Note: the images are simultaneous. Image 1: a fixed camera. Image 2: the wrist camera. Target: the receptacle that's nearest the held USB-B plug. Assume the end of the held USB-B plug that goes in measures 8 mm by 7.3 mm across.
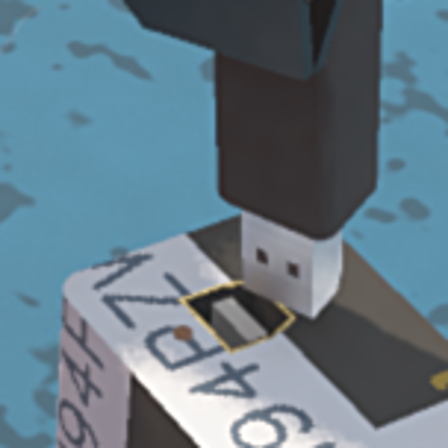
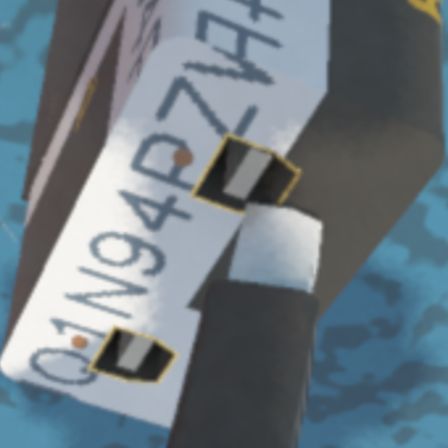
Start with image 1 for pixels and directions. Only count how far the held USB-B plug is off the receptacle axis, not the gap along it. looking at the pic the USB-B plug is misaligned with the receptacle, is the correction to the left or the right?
to the left
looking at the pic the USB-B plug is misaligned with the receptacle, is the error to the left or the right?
to the right
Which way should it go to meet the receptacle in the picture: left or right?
Left
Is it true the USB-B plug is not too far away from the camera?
No
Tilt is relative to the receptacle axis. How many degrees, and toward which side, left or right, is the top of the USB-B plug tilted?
5 degrees, left
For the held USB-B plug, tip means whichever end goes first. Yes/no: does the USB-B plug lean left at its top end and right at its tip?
yes
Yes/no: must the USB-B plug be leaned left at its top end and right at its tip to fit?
no
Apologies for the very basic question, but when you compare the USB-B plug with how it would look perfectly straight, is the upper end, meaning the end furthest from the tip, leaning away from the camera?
No
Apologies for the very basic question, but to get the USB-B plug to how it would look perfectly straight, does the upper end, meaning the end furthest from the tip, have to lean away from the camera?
Yes
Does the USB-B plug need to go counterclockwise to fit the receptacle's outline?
No
